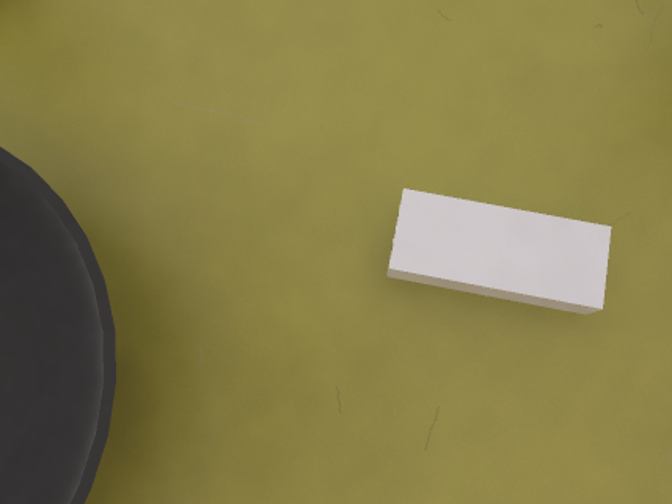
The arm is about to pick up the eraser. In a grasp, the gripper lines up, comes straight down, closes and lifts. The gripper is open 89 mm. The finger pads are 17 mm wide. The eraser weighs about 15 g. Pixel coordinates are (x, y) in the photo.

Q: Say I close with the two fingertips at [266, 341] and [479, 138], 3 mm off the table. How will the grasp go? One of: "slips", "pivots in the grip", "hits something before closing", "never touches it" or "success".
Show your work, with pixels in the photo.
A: Way in: clear.
The fingers overlap it by 10 mm from their tips.
They meet a corner or a slope.
That's too steep for friction to hold.
Answer: slips
